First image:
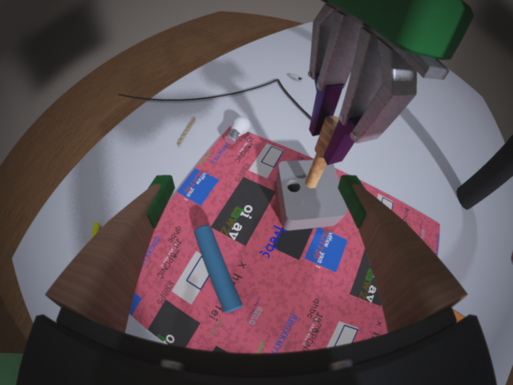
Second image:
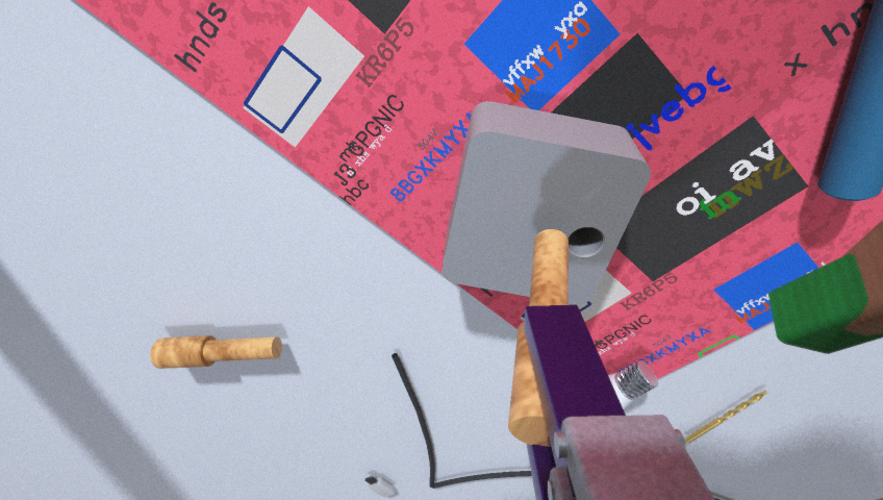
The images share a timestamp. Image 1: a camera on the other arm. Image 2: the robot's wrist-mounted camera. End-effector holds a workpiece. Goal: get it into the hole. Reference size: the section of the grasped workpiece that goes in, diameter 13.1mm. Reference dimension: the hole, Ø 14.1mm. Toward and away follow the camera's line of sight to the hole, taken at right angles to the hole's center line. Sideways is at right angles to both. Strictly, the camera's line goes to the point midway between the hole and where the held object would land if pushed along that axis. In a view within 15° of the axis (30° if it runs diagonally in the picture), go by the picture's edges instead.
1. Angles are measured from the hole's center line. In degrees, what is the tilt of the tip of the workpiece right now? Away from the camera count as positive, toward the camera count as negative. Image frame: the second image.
-5.0°
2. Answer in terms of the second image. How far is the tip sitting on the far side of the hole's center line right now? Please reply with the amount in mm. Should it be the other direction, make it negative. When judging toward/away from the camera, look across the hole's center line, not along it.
-10.9
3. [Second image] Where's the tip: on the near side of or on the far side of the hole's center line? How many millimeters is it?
near side, 10.9 mm
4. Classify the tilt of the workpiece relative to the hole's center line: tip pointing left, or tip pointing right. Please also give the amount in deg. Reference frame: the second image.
right, 8.9°
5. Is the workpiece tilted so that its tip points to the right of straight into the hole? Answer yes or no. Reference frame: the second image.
yes
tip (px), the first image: (310, 183)
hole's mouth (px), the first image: (293, 186)
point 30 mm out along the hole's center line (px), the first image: (298, 170)
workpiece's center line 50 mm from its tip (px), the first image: (325, 147)
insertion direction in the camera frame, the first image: [-0.01, 0.48, 0.88]
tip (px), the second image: (551, 241)
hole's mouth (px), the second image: (585, 242)
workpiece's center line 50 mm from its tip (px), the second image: (546, 346)
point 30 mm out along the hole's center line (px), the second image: (599, 290)
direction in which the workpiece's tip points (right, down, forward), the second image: [0.20, -0.68, 0.71]
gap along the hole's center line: 9.2 mm
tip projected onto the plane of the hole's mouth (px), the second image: (548, 228)
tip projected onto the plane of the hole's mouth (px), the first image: (308, 187)
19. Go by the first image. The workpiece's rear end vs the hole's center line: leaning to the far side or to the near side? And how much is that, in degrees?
far side, 10.2°
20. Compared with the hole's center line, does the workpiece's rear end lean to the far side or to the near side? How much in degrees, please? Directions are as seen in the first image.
far side, 10.2°
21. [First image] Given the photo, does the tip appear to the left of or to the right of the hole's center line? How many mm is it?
right, 16.2 mm
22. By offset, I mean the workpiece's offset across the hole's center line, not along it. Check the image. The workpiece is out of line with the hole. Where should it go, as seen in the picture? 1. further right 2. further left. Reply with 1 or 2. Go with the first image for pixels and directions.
2
